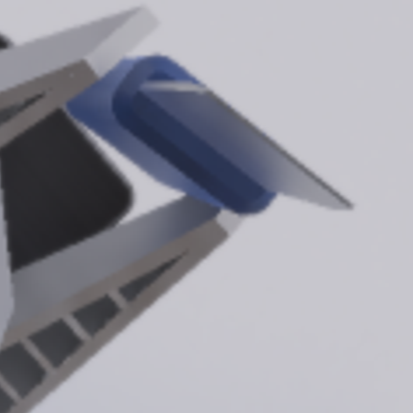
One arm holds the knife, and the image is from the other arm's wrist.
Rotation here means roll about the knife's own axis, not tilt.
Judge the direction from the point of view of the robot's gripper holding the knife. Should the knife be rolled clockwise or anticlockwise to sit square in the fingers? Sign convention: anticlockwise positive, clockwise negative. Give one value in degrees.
13
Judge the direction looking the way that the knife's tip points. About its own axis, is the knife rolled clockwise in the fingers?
yes
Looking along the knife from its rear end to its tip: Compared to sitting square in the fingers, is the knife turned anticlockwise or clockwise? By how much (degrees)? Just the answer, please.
13° clockwise
